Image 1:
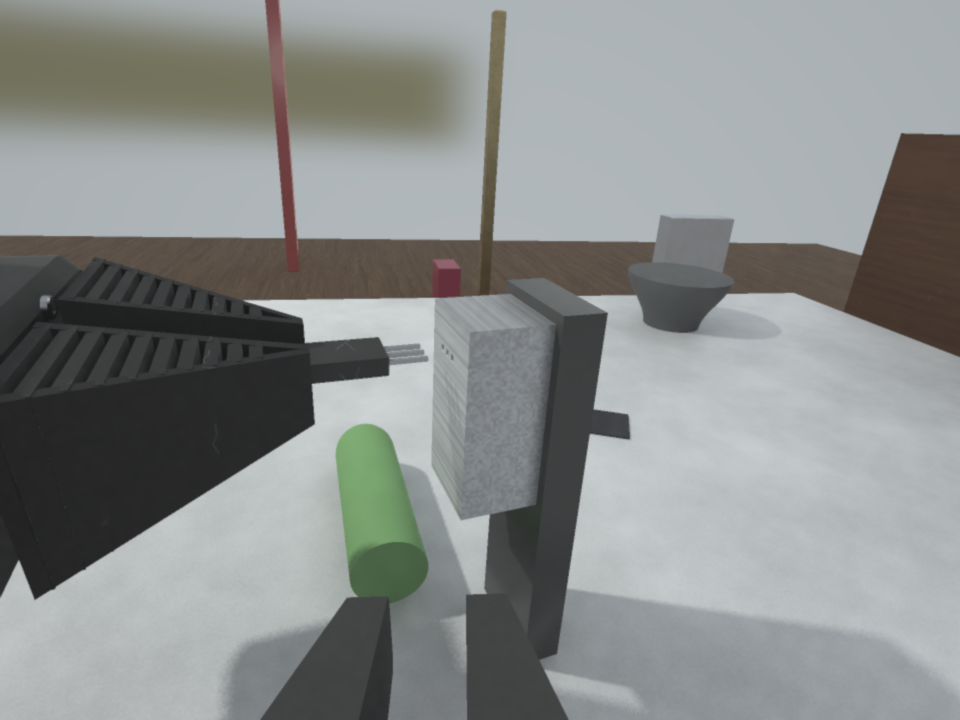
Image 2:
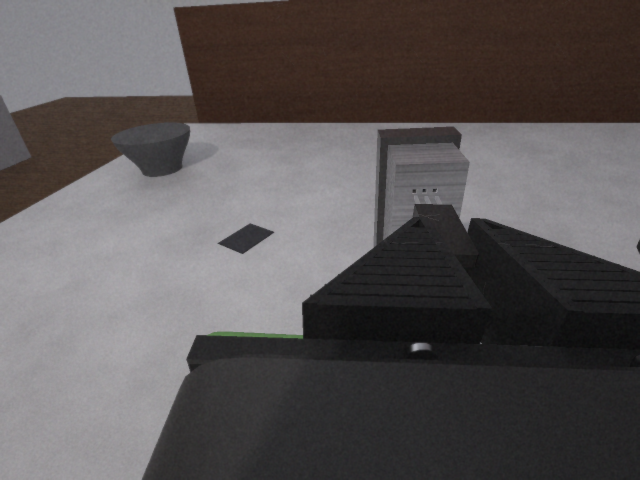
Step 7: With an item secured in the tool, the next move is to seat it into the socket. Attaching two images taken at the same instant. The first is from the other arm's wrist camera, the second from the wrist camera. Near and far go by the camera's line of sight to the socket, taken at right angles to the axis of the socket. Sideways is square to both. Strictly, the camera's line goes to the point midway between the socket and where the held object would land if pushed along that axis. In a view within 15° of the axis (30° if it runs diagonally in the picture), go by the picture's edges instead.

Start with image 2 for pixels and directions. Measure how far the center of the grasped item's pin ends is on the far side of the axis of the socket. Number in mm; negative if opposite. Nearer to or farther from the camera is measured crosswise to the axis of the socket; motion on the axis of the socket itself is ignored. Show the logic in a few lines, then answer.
Image 2: tip at (426, 197), socket at (424, 191)
Image 1: tip at (423, 352), socket at (447, 352)
Let g be the gap along the axis, d the offset away from image 2's camera, and s the offset to the right in image 2
s ≈ -0.5 mm
In image 2 it looks 2.0 mm out along the axis: 0.48 g + 0.88 d = 2.0
In image 1 it looks 5.4 mm out along the axis: 0.95 g - 0.03 d - 0.3 s = 5.4
Solving: g = 5.5 mm, d = -0.7 mm
Answer: -0.7

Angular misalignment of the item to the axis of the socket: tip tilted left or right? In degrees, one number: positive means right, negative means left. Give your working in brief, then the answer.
Tip at (426, 197)
20 mm back along its center line: (439, 227)
If it were straight, that would be at (440, 227)
The difference has a component of 1.3 px left
At about 3.6 px/mm, that's 1.3 / 3.6 = 0.4 mm
Its back end leans asin(0.4 / 20) = 1° that way, so its tip points right
Answer: +1

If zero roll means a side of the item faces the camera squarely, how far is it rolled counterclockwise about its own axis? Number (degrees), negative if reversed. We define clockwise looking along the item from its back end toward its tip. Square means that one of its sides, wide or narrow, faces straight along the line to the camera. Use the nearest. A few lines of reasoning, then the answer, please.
Across its tip, its midline runs from (413, 197) to (438, 197)
Square to the camera, that would run from (414, 202) to (437, 192)
So it's rolled about 29° clockwise
Answer: -29
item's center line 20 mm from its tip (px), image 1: (335, 360)
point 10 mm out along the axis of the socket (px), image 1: (405, 356)
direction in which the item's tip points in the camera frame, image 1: [0.94, -0.09, 0.34]
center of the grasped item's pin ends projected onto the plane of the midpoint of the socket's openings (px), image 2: (422, 190)
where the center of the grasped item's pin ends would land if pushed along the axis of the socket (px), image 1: (446, 350)
